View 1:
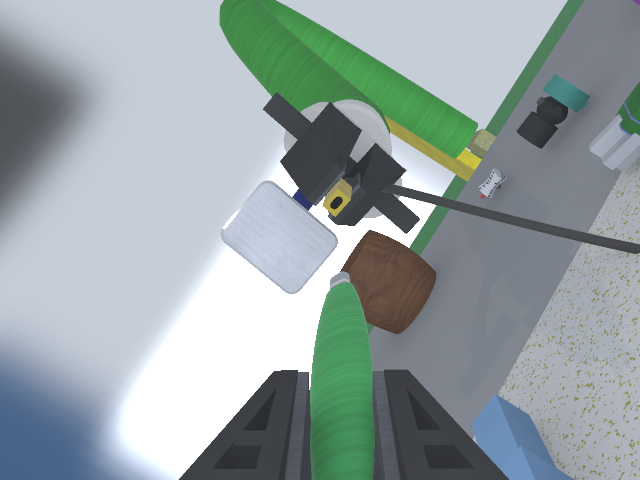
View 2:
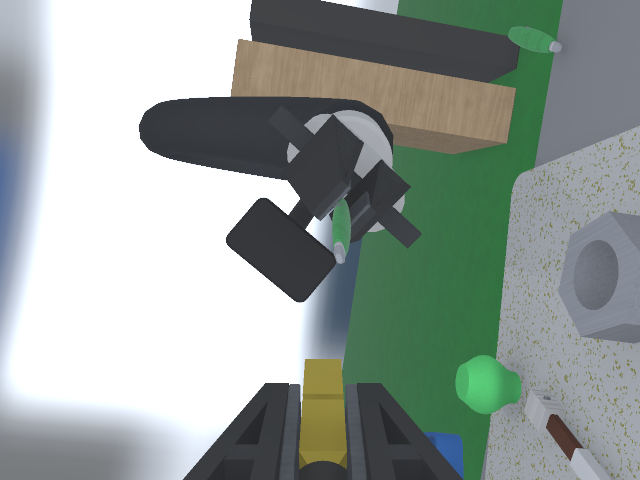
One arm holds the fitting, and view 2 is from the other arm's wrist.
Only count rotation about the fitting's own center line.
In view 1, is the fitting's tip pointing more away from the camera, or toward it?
Away

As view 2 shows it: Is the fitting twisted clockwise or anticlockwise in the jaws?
Clockwise

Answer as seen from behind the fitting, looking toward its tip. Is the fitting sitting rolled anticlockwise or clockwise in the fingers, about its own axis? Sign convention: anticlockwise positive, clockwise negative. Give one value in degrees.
28.9
